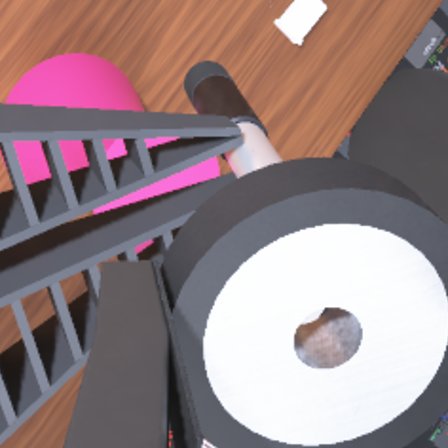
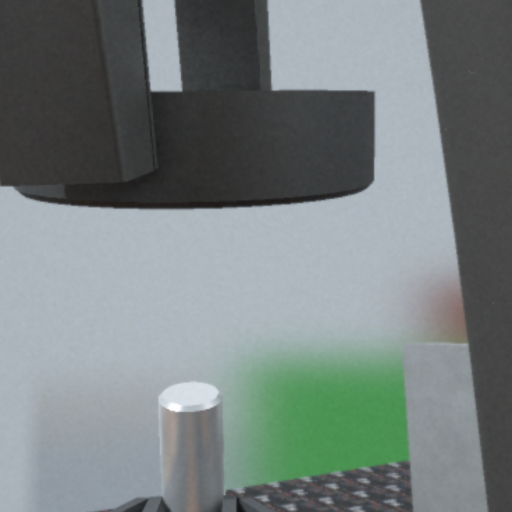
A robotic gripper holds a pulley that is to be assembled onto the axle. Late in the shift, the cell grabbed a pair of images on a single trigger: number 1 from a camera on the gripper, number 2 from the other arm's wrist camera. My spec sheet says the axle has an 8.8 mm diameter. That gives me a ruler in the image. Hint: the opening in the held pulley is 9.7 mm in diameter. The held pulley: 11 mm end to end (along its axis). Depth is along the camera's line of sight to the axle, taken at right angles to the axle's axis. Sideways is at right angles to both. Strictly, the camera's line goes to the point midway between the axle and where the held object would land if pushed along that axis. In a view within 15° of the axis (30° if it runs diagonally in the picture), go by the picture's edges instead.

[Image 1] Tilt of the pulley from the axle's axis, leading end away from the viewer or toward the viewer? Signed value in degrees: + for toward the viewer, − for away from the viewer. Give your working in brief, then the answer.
If it were straight, the pulley would be seen about 34° from end-on
It's seen about 35° from end-on
Its back end leans 35 - 34 = 1° away from the viewer, so its leading end points toward the viewer
Answer: 1
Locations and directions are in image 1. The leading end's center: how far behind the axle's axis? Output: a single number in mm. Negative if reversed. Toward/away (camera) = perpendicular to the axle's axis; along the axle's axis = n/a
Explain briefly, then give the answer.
Image 1: leading end at (301,295), axle at (274,193)
Image 2: leading end at (195,185), axle at (190,393)
Let g be the gap along the axis, d the offset away from image 1's camera, and s the offset to the right in image 1
s ≈ -4.3 mm
In image 1 it looks 14.5 mm out along the axis: 0.48 g + 0.88 d + 0.02 s = 14.5
In image 2 it looks 25.2 mm out along the axis: 0.92 g + 0.07 d + 0.39 s = 25.2
Solving: g = 29.2 mm, d = 0.7 mm
Answer: 0.7
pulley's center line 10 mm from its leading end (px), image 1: (324,332)
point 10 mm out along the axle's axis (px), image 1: (290,219)
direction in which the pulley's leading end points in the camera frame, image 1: [-0.09, -0.29, 0.95]
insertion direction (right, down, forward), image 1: [-0.06, -0.29, 0.96]
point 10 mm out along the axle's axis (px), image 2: (188,322)
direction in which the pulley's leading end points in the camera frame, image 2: [0.01, 0.99, 0.11]
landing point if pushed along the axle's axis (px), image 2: (202,405)
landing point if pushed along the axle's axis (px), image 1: (254,209)
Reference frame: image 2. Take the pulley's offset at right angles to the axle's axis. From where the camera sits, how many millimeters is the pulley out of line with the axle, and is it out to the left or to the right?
1.5 mm, to the right
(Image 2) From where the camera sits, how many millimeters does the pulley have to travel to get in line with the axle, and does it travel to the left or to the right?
1.5 mm, to the left
